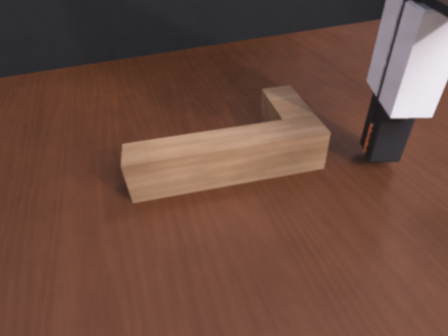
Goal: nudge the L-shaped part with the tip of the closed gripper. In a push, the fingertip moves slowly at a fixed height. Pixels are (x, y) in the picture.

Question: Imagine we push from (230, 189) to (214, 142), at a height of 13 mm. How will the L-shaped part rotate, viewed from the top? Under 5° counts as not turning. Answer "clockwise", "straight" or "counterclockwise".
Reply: clockwise
